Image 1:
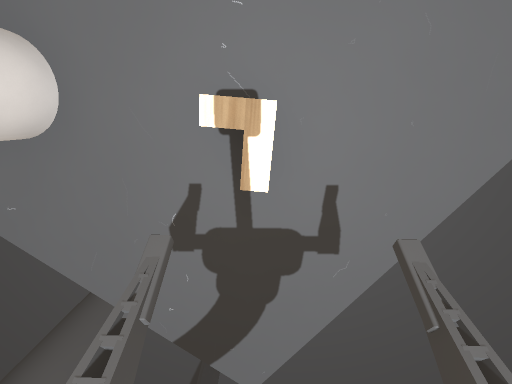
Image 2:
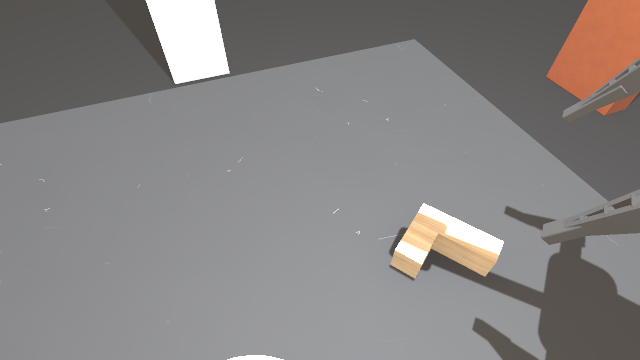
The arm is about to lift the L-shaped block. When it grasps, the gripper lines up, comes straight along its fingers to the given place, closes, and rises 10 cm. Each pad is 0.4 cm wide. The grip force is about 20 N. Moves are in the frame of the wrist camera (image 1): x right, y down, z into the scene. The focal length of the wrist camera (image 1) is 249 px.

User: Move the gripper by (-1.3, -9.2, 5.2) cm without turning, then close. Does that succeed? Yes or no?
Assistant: No

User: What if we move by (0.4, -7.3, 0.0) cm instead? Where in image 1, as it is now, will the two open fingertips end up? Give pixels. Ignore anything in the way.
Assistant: (181, 94) and (402, 94)

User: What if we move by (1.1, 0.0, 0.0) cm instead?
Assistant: (194, 238) and (415, 242)
